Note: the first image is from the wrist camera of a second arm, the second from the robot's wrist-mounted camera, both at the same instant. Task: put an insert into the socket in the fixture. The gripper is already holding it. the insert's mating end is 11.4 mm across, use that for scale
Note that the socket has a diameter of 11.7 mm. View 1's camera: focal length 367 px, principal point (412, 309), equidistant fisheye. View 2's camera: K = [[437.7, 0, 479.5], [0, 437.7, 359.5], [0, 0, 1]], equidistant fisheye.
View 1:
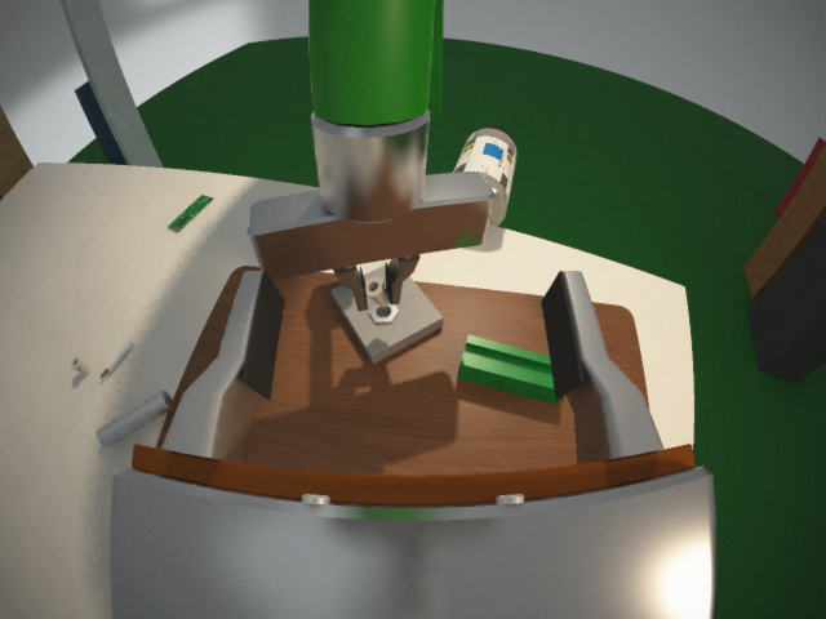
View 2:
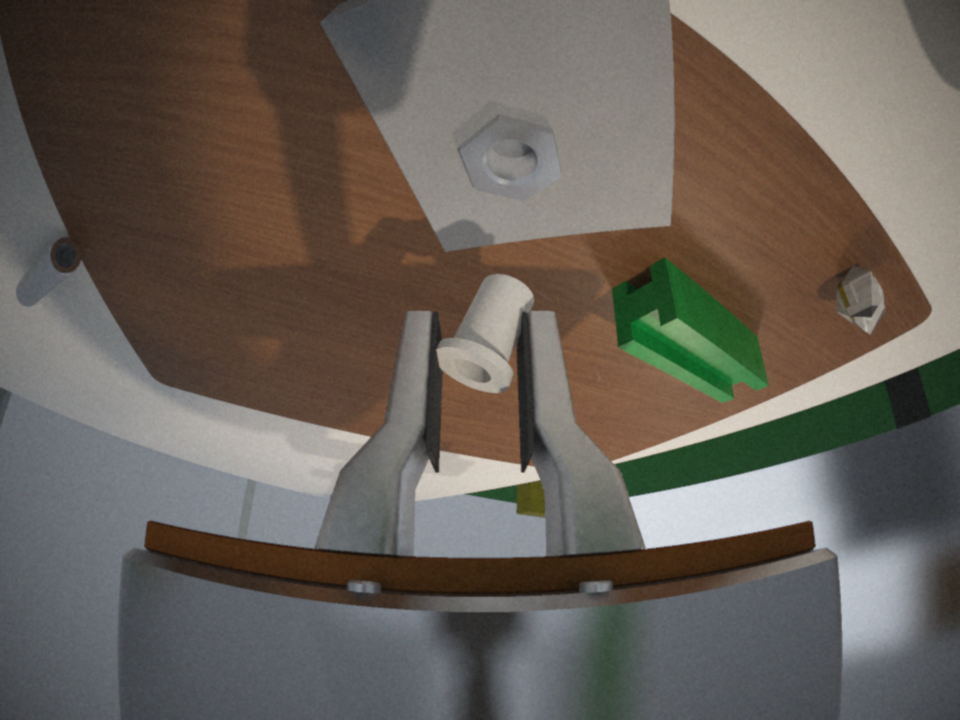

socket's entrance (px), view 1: (383, 310)
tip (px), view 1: (384, 300)
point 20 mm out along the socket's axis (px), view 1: (381, 295)
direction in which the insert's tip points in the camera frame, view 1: [0.33, 0.47, 0.82]
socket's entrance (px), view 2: (512, 163)
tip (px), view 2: (507, 293)
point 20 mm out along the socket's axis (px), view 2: (510, 223)
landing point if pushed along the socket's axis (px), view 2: (511, 200)
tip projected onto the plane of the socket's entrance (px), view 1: (387, 322)
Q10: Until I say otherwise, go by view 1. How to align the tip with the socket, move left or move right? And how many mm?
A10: left, 1.6 mm
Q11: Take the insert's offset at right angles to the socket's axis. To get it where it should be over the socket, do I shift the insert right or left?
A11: left
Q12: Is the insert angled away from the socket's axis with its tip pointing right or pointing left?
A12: right
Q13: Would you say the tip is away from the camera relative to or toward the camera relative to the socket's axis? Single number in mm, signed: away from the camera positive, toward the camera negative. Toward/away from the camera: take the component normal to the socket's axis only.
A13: -11.5
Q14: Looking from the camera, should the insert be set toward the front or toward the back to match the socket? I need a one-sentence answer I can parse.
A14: It should be set toward the back.
